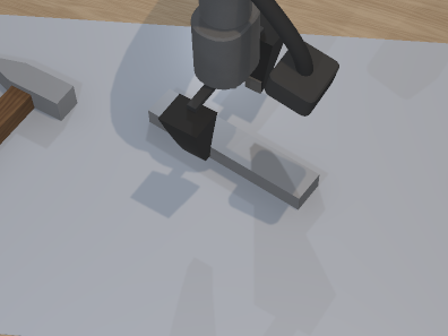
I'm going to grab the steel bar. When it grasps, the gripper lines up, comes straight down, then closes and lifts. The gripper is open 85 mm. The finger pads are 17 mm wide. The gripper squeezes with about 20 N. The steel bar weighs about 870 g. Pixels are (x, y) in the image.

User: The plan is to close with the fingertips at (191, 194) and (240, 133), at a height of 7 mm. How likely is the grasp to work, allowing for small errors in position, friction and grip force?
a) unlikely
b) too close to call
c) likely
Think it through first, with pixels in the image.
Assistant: Way in: clear.
The fingers overlap it by 11 mm from their tips.
Width at the pads: 33 mm
Once gripped, the pads press on it head-on.
Weight: about 870 g
Center of mass: (231, 147), 3 mm horizontally from the middle of where it's gripped
The pads can hold that.
Answer: c
